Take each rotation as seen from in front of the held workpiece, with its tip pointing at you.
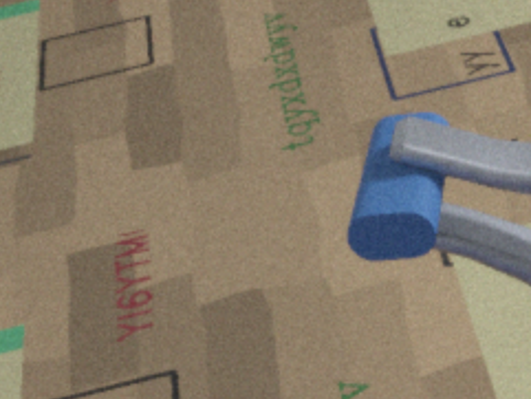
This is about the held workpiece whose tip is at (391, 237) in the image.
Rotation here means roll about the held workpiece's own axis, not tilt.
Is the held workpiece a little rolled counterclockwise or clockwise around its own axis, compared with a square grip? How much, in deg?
Counterclockwise, 23°
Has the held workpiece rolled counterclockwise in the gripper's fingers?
Yes
